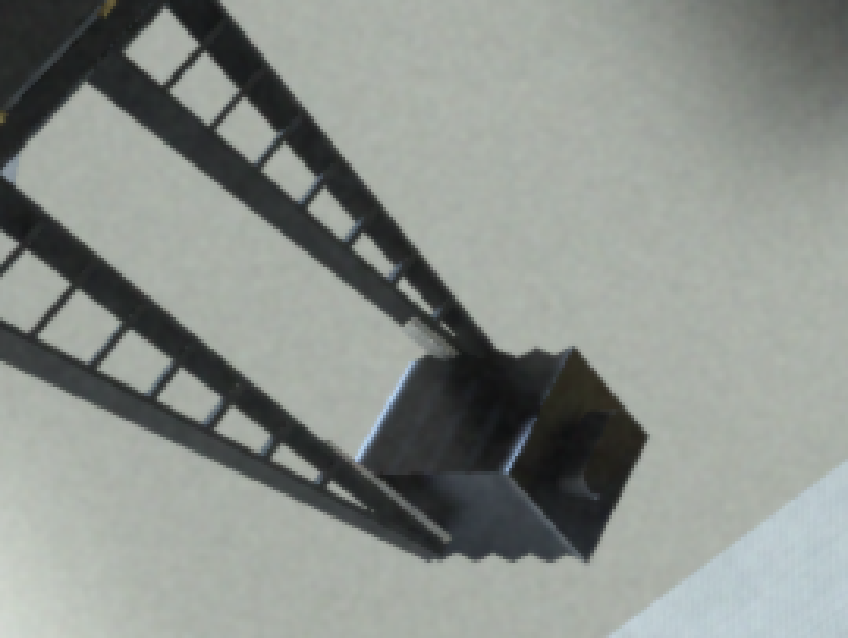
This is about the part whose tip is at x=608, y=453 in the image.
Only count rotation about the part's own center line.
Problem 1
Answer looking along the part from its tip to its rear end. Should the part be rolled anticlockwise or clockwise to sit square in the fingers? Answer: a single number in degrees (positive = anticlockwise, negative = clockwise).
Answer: -5

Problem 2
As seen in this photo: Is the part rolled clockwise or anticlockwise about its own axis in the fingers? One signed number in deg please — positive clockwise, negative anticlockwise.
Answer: -5

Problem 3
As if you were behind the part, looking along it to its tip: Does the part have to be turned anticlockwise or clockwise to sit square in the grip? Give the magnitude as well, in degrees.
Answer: 5° anticlockwise
